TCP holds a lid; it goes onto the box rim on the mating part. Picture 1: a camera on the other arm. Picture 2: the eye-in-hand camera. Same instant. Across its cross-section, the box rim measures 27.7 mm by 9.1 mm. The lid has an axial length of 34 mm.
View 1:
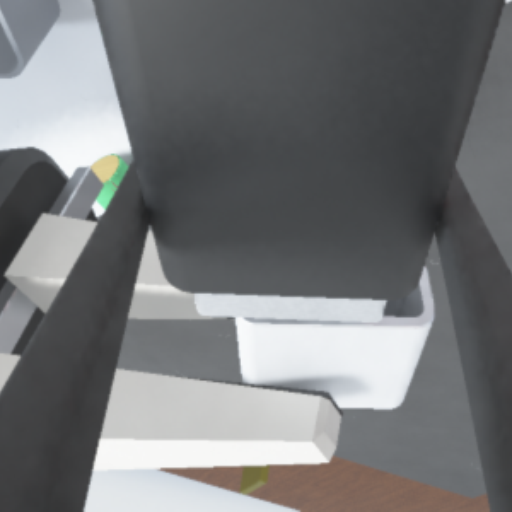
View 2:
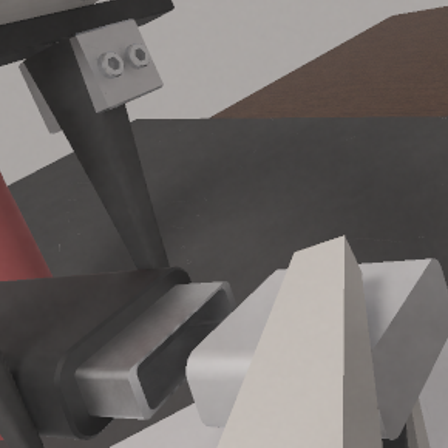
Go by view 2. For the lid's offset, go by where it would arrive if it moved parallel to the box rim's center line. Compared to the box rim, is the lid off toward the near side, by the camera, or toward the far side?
Toward the far side, 8.4 mm.
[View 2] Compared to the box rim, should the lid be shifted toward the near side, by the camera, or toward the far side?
Toward the near side, 8.4 mm.
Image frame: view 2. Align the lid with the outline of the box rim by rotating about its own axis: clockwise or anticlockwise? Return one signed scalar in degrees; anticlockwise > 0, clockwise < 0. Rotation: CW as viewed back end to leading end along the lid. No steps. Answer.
+1
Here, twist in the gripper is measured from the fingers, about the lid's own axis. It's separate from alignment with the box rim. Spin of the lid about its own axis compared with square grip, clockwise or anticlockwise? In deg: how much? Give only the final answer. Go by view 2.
Clockwise, 13 degrees
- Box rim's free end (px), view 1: (289, 291)
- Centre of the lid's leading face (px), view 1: (333, 287)
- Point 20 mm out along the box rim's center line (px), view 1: (288, 348)
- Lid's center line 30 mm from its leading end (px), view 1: (323, 364)
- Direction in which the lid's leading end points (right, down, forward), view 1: [-0.03, -0.72, -0.70]
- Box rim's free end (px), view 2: (190, 343)
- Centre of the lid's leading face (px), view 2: (248, 340)
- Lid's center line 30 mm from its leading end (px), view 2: (394, 338)
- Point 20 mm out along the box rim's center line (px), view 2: (283, 342)
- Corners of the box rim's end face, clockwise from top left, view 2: (126, 372), (227, 278), (242, 320), (145, 423)
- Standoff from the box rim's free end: 6.1 mm
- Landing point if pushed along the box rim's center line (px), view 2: (222, 340)
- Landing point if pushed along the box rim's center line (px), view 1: (335, 267)
